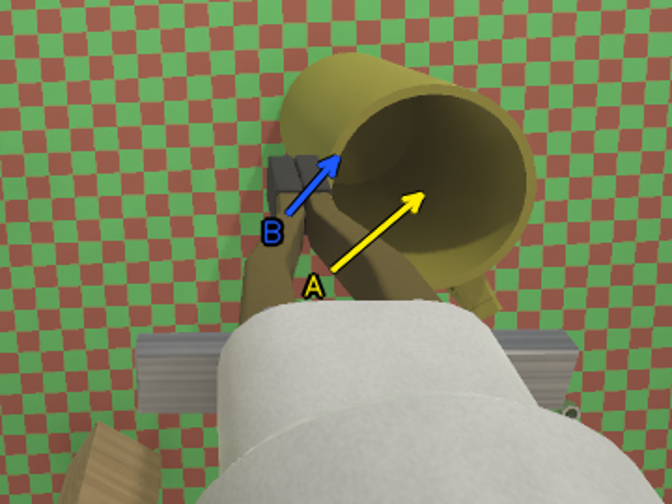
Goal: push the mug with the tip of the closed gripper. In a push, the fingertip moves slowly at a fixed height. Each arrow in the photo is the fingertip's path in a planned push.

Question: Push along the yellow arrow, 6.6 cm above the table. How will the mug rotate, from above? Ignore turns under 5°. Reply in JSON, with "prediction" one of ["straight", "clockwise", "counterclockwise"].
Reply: {"prediction": "counterclockwise"}
